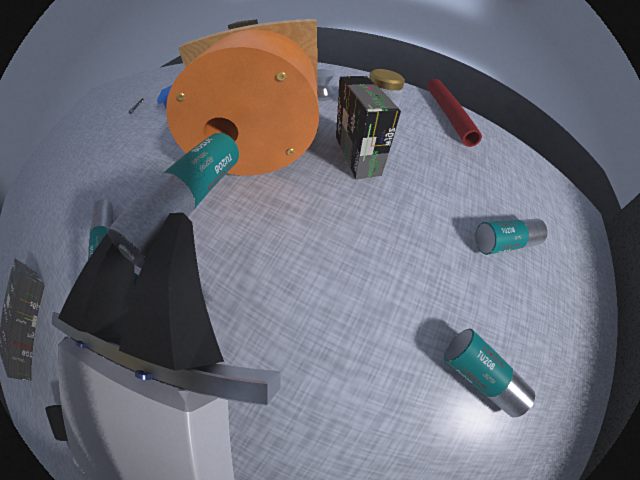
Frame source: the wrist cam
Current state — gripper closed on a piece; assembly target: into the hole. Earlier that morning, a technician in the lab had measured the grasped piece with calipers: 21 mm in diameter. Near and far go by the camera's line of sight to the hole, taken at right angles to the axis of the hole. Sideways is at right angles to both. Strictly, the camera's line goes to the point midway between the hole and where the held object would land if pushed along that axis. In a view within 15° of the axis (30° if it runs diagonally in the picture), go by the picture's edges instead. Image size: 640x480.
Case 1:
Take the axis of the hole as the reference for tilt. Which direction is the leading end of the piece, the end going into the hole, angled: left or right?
right
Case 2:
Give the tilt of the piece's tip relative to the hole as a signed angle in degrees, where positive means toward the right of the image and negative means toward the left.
+21°
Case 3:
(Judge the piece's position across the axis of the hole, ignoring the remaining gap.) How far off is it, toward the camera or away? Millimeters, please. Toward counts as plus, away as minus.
+4.0 mm
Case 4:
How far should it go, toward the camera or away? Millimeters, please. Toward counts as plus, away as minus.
-4.0 mm
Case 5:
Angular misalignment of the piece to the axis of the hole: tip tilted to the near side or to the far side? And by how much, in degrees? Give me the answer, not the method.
5° to the far side
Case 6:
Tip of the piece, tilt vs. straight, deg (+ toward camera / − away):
-5°
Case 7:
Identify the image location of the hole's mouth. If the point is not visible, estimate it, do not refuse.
(220, 132)
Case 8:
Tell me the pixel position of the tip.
(222, 150)
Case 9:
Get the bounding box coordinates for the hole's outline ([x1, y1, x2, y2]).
[203, 117, 238, 146]
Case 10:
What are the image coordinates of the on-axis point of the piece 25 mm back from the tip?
(194, 175)
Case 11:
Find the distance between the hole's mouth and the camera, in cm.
14.0 cm
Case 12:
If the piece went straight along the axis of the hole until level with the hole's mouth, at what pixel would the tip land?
(229, 130)
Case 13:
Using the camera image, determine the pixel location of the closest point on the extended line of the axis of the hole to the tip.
(212, 153)
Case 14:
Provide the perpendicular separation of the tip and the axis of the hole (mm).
6.1
